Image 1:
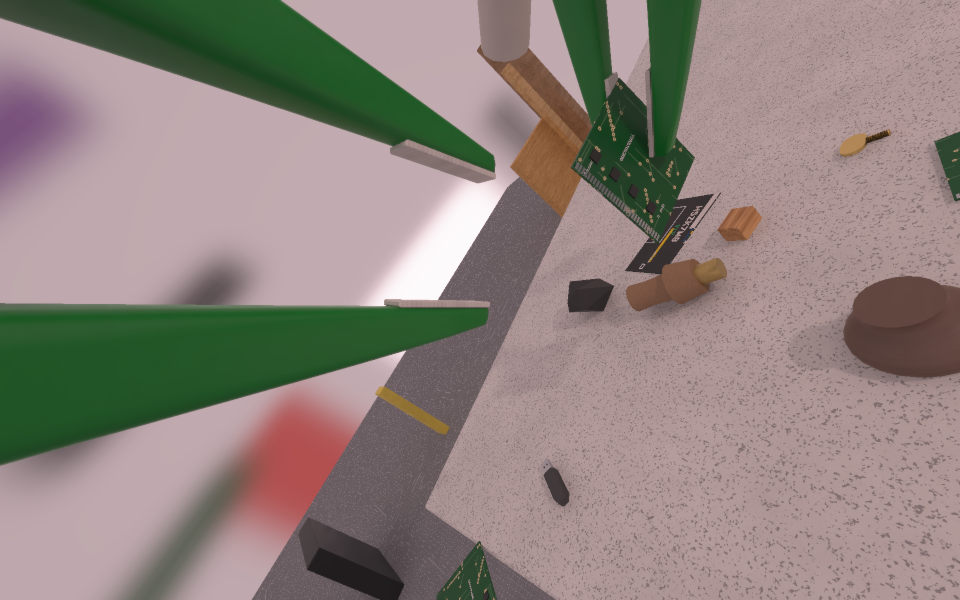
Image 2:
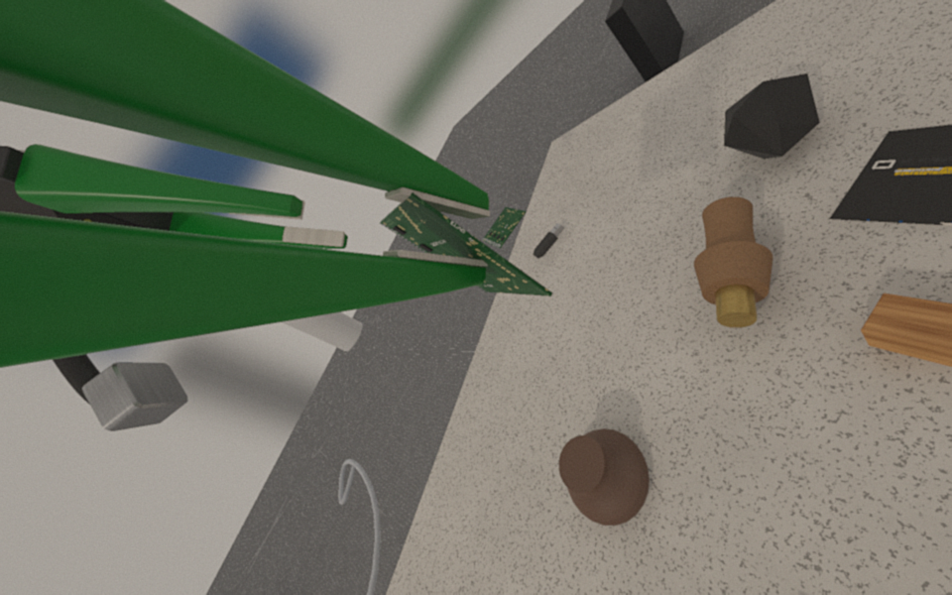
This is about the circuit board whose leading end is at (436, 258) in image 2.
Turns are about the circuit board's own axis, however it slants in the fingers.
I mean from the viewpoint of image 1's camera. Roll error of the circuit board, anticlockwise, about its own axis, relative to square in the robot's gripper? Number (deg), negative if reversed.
27.9
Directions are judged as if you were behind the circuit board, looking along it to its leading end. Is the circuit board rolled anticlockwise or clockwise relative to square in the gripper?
clockwise
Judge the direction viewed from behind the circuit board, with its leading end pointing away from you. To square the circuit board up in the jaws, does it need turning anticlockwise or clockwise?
anticlockwise
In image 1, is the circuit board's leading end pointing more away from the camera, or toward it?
toward
